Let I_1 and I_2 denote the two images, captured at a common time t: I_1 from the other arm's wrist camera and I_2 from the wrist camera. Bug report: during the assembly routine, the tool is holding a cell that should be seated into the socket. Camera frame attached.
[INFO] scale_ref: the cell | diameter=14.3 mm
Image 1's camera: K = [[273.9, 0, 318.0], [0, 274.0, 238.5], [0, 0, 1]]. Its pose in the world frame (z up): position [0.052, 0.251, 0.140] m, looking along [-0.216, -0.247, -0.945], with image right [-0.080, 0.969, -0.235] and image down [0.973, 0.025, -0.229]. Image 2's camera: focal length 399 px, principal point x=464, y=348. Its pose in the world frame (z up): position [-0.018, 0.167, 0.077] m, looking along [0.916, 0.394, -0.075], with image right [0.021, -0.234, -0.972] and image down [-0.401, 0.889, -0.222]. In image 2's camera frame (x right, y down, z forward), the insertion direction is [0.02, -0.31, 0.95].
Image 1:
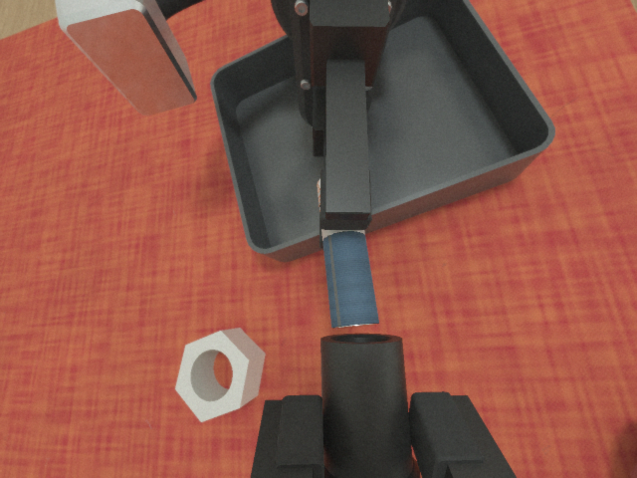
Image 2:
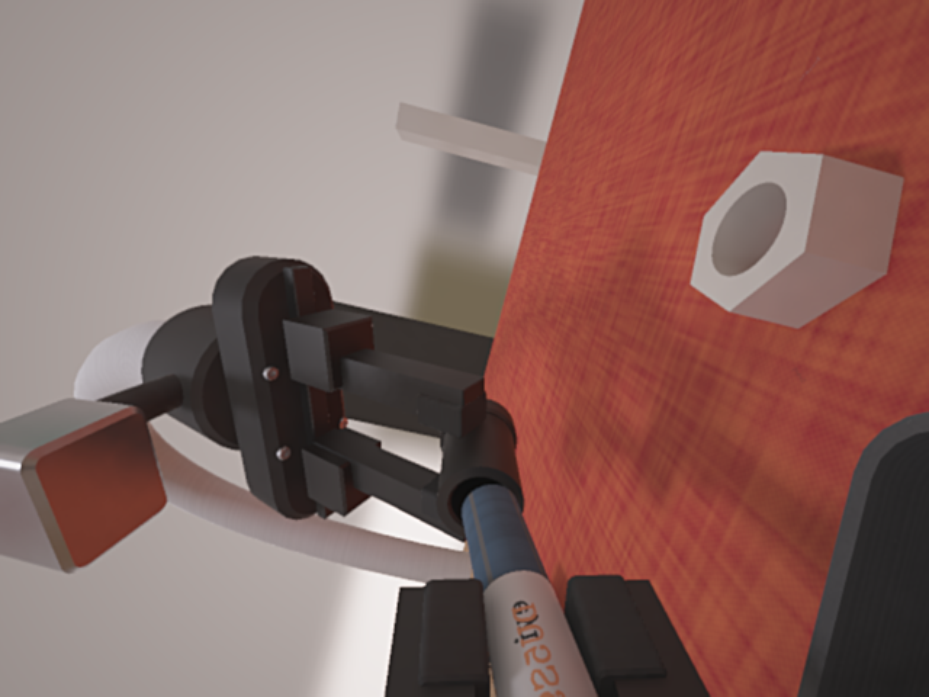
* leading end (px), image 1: x=355, y=326
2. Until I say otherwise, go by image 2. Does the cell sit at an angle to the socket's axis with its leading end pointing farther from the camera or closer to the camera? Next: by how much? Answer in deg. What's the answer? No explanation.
4° farther
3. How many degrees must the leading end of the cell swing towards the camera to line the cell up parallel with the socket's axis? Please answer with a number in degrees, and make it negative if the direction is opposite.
4
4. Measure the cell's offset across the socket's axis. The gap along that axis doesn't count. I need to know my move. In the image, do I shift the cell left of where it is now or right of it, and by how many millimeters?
Left of it, 2.4 mm
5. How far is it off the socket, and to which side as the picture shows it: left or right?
2.4 mm to the right
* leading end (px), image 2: x=489, y=509
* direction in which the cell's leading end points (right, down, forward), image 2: [-0.12, -0.24, 0.96]
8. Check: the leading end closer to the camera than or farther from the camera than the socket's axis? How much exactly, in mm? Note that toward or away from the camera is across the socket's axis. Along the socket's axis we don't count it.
0.9 mm closer
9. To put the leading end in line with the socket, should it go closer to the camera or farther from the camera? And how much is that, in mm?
0.9 mm farther
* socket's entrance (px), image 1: x=360, y=337
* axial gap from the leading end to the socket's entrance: 2.9 mm
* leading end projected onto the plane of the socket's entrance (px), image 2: x=489, y=501
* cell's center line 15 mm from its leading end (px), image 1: x=349, y=277
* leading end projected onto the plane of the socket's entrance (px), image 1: x=356, y=337
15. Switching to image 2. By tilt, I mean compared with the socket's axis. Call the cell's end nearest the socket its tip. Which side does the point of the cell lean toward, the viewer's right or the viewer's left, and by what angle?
The viewer's left, 8°
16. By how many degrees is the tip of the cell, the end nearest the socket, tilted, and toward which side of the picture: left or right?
8° to the left
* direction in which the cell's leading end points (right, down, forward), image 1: [0.09, 0.93, -0.35]
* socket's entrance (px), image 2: x=480, y=504
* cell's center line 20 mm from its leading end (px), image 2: x=507, y=570
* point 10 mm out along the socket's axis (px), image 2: x=481, y=533
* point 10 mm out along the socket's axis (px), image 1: x=358, y=302
